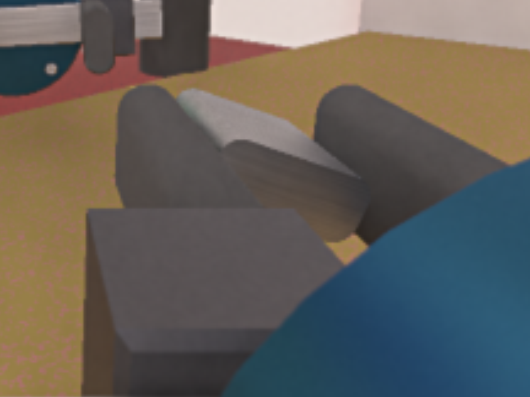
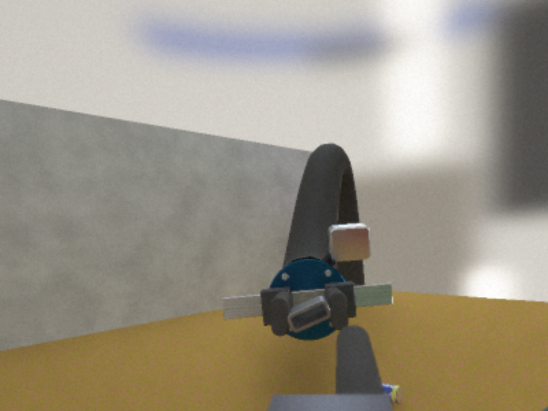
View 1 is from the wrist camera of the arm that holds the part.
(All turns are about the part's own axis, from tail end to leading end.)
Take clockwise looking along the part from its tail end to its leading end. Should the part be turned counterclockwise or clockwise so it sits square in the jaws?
counterclockwise
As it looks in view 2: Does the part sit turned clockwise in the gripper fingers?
no
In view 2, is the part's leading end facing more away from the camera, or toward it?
toward
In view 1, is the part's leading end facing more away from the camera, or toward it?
away
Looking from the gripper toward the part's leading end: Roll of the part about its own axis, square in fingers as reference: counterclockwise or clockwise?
clockwise
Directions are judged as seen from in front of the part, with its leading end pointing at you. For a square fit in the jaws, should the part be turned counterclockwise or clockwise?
clockwise
